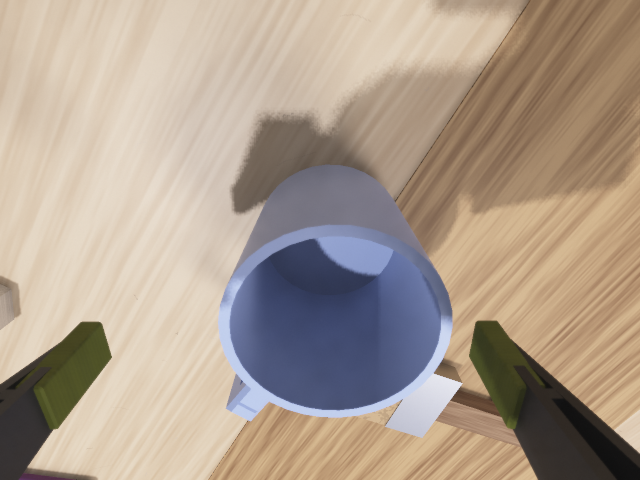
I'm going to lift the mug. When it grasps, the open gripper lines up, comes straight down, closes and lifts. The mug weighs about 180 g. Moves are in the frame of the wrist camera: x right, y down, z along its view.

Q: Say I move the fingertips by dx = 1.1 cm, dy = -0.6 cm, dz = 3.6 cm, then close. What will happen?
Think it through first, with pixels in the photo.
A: Open fingertips: (189, 300) and (462, 299)
Their height above the table: 5.1 cm
Way in: clear.
The fingers overlap it by 2.9 cm from their tips.
Width at the pads: 7.2 cm
Once gripped, the pads press on it head-on.
Weight: about 180 g
Center of mass: (322, 276), 0.4 cm horizontally from the middle of where it's gripped
The pads can hold that.
Answer: It's held firmly, and lifts cleanly.

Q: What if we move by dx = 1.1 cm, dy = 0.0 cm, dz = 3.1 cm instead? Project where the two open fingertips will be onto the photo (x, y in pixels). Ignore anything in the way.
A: (184, 317) and (468, 317)

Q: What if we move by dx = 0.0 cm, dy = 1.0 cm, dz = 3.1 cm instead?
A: (154, 345) and (438, 344)

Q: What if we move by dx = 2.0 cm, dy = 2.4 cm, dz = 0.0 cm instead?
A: (174, 418) and (538, 418)

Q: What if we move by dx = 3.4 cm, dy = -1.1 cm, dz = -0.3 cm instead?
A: (219, 306) and (593, 304)

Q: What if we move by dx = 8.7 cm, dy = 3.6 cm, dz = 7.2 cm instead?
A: (367, 374) and (586, 373)

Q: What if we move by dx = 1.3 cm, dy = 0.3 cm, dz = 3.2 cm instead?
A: (189, 324) and (469, 323)
